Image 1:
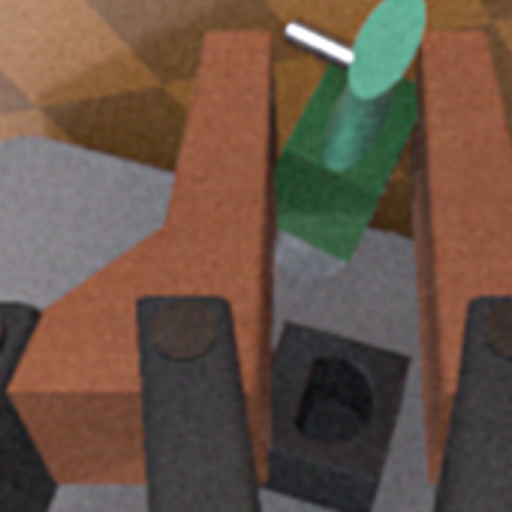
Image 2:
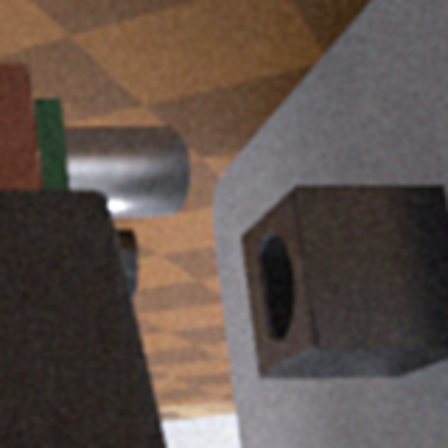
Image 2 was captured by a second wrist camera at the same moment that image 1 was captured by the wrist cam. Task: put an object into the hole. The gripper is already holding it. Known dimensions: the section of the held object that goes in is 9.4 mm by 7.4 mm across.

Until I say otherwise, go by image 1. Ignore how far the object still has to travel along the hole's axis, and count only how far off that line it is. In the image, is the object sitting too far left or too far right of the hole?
Left

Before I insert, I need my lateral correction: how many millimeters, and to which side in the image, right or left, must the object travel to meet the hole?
3 mm, right

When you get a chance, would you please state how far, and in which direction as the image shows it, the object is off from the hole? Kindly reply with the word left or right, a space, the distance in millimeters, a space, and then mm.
left 3 mm

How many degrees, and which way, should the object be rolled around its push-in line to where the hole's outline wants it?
7° counterclockwise.

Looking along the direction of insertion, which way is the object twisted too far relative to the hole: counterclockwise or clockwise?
clockwise

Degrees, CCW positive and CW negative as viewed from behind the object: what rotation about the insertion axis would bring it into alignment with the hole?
7°

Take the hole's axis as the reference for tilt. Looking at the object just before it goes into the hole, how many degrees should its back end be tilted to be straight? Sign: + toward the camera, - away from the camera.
-6°

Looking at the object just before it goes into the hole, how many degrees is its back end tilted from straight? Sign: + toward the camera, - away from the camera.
+6°

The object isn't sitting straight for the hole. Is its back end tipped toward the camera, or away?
Toward

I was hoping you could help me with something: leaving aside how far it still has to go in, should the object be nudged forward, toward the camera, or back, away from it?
forward

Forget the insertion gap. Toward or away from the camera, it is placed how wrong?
Too far away from the camera

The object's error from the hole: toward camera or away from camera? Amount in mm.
Away from camera, 15 mm.

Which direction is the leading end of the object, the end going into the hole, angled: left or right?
left

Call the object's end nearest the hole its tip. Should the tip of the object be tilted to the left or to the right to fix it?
The tip should be tilted to the right.
